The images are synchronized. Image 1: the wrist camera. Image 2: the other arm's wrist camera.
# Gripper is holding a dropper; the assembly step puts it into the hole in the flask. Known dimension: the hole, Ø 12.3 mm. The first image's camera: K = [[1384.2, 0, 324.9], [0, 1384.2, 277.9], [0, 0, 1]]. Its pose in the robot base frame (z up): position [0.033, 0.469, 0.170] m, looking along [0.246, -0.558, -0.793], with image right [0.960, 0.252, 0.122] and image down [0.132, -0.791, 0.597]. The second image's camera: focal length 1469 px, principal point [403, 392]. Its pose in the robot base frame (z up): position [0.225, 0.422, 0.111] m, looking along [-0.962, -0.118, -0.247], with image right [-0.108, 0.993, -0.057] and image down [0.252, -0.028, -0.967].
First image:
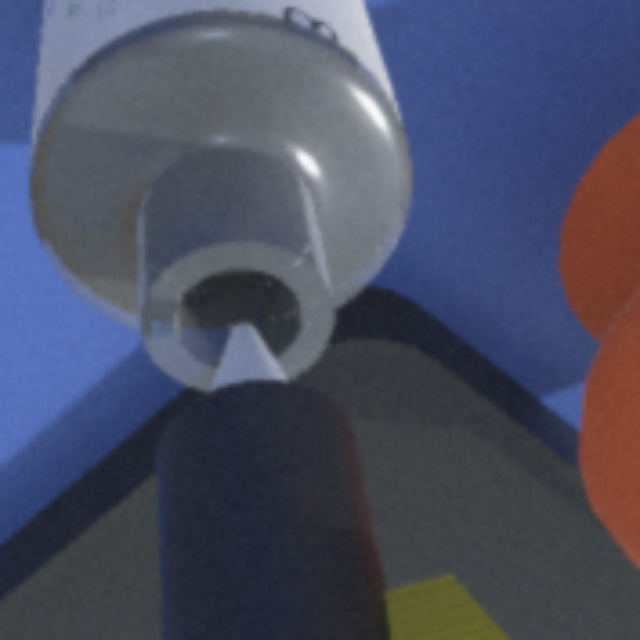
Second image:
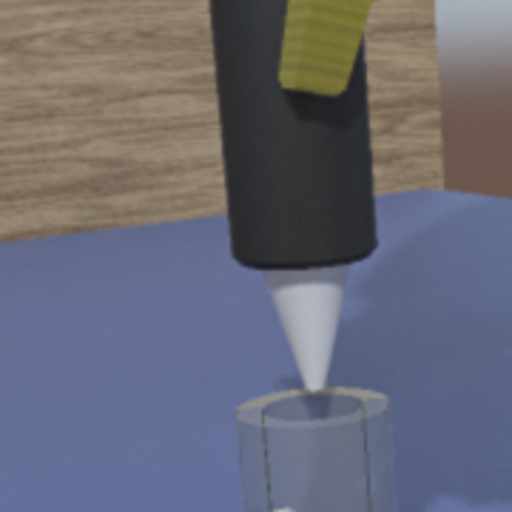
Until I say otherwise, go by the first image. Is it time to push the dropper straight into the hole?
Yes. It's lined up and straight, so push it straight in.
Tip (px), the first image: [243, 332]
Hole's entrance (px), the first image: [238, 321]
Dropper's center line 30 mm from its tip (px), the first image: [271, 578]
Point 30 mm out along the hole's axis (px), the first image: [265, 558]
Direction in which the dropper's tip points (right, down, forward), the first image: [-0.12, -0.60, 0.79]
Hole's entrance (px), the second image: [312, 406]
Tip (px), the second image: [315, 388]
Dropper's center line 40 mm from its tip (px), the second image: [288, 43]
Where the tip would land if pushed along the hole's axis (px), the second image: [316, 407]
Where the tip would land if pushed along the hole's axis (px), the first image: [241, 317]
